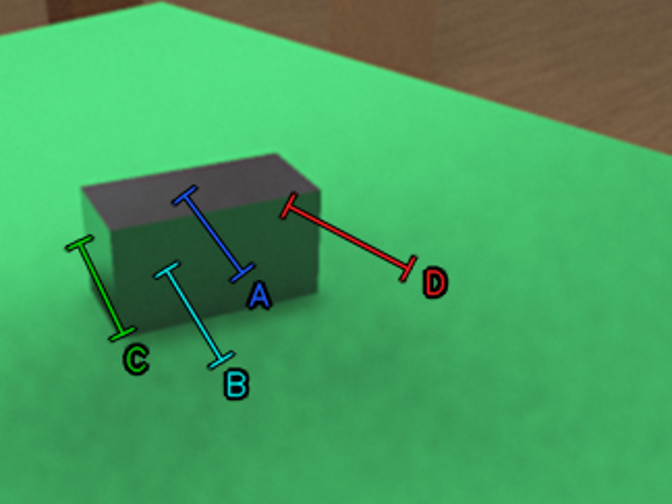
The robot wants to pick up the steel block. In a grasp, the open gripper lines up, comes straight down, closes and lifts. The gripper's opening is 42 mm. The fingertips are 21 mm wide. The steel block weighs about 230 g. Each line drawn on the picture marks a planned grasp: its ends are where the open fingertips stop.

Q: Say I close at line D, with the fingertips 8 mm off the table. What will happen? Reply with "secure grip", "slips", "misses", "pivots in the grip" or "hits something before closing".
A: slips
